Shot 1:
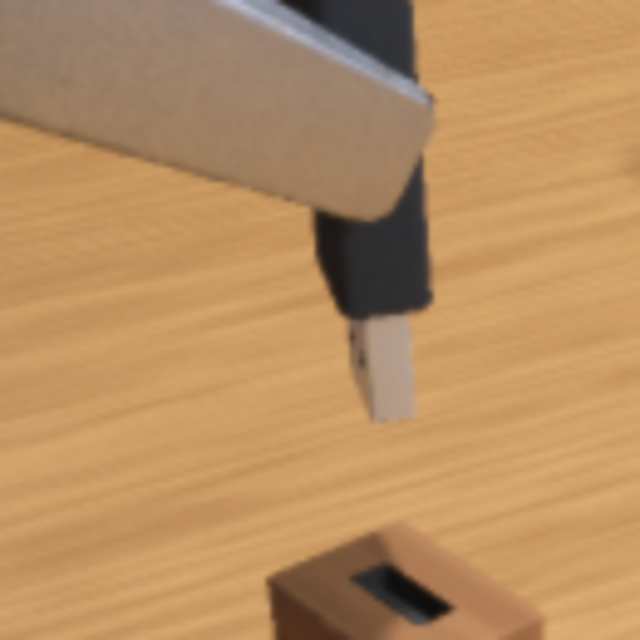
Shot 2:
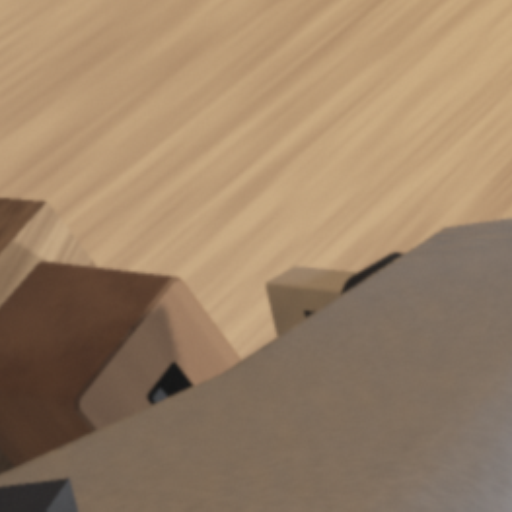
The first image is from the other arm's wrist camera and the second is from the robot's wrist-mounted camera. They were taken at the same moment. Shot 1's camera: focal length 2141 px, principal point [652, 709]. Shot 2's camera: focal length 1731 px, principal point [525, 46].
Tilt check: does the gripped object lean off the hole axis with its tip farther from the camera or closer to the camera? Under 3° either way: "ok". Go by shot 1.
ok

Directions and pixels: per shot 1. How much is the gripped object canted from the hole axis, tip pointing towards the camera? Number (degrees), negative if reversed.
0.2

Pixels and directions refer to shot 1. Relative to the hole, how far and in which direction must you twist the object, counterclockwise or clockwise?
Twist it 24.1° counterclockwise.

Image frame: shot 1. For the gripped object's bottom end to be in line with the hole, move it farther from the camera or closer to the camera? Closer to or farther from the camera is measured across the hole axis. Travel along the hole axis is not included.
Closer

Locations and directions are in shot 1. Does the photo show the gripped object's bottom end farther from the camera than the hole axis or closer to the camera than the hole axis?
Farther
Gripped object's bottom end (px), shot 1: [383, 395]
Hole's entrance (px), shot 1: [402, 593]
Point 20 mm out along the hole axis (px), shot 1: [385, 418]
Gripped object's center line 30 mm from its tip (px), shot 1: [358, 106]
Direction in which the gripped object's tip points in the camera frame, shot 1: [0.00, 0.82, 0.58]
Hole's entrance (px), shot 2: [190, 417]
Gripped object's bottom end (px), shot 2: [292, 330]
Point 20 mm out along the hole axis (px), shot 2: [327, 444]
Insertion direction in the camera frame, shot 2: [-0.78, 0.00, 0.62]
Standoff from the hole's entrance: 17 mm
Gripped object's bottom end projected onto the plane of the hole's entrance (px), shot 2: [178, 314]
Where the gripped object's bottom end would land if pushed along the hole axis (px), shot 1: [396, 538]

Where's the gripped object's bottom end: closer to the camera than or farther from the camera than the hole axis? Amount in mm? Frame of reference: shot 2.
Closer, 4 mm
